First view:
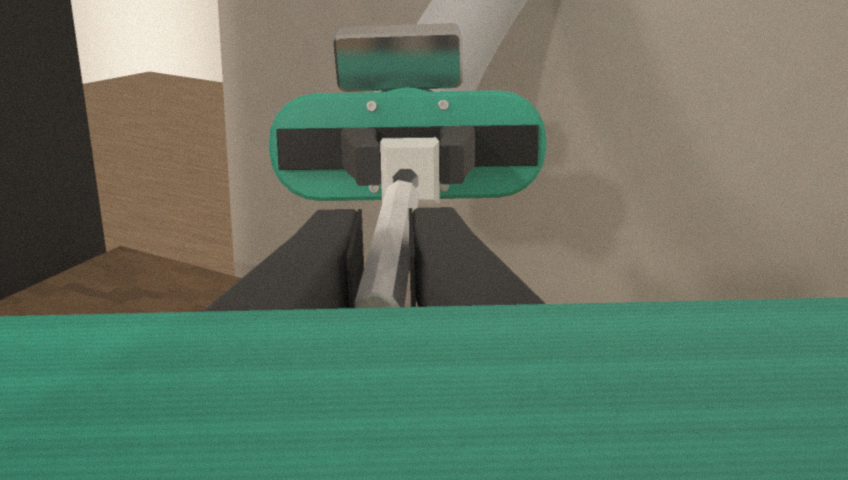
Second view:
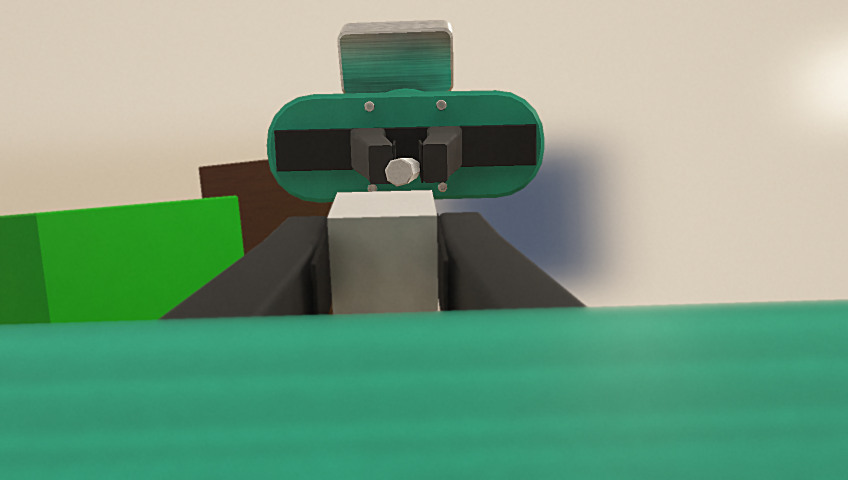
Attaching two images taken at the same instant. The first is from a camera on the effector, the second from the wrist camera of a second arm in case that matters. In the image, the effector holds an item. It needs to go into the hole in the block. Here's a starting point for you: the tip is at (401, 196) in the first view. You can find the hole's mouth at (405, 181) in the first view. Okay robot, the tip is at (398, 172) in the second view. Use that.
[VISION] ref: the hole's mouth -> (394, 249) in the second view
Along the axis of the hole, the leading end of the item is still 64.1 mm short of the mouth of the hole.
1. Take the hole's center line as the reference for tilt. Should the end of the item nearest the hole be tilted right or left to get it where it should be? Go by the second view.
right
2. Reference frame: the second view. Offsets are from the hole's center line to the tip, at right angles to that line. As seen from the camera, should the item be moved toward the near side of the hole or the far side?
far
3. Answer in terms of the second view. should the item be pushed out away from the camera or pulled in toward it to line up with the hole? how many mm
pushed out away from the camera, 4 mm
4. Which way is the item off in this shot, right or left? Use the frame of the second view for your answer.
It's off to the right.
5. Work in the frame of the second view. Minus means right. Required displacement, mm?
1 mm
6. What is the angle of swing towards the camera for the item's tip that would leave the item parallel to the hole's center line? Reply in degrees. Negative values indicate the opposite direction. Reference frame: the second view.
-10
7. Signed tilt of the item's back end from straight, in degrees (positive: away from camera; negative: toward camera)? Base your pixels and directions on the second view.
+10°
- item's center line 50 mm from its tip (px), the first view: (383, 284)
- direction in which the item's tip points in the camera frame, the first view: [0.03, -0.37, 0.93]
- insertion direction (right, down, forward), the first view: [-0.03, -0.20, 0.98]
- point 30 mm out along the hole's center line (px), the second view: (395, 214)
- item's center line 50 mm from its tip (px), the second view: (408, 169)
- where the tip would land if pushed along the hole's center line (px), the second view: (398, 230)
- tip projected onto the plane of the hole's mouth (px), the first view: (402, 169)
